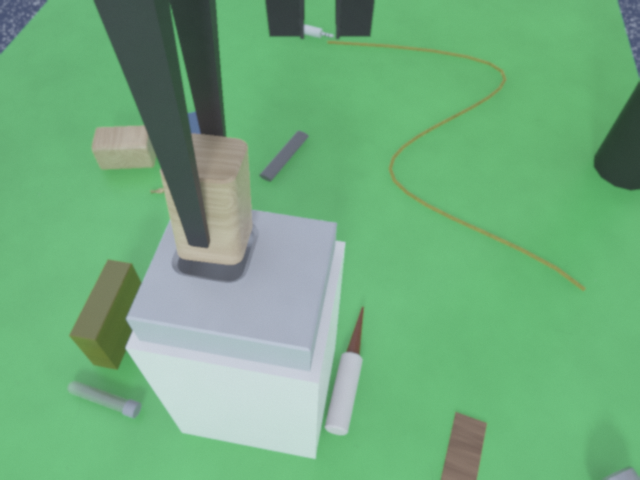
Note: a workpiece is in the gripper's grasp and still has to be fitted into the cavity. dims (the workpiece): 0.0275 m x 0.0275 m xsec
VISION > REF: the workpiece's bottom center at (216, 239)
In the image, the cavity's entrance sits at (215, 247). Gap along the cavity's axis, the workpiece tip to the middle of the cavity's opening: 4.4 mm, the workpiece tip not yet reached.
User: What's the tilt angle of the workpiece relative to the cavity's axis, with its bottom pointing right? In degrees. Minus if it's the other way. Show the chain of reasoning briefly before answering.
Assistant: Bottom at (216, 239)
30 mm back along its center line: (208, 185)
If it were straight, that would be at (204, 193)
The difference has a component of 5.9 px right
At about 2.67 px/mm, that's 5.9 / 2.67 = 2.2 mm
Its upper end leans asin(2.2 / 30) = 4° that way, so its bottom points left
Answer: -4
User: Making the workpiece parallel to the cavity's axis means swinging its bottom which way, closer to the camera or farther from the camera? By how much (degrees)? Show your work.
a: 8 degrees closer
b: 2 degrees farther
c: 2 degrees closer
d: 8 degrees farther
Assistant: Bottom at (216, 239)
30 mm back along its center line: (208, 185)
If it were straight, that would be at (204, 193)
The difference has a component of 8.0 px farther from the camera
At about 1.96 px/mm, that's 8.0 / 1.96 = 4.1 mm
Its upper end leans asin(4.1 / 30) = 8° that way, so its bottom points closer to the camera
Answer: d
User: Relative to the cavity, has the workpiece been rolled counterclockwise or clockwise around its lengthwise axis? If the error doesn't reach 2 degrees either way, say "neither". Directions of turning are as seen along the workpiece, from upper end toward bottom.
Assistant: Counterclockwise
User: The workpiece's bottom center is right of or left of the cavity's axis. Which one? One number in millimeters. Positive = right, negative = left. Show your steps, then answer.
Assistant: Bottom at (216, 239), cavity at (215, 247)
Gap along the axis ≈ 4.4 mm
Pushed straight in, it lands at (217, 245)
Its miss has a component of 1.9 px right
Scale that way ≈ 2.36 px/mm
Offset = 1.9 / 2.36 = 0.8 mm
Answer: 0.8
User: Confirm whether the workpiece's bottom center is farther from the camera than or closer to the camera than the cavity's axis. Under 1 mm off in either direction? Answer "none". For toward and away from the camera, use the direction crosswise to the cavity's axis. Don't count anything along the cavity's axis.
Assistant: none
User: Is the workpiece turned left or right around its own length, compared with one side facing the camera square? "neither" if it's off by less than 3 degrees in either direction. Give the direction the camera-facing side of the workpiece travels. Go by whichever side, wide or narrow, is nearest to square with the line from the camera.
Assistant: Left
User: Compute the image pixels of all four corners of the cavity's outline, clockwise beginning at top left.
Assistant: (194, 216), (257, 226), (239, 280), (172, 269)
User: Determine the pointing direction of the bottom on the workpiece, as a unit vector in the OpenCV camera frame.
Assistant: [-0.05, 0.70, 0.71]
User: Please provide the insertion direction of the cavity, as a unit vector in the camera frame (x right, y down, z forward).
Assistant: [-0.02, 0.58, 0.81]
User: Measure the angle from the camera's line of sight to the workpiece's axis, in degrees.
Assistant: 45 degrees
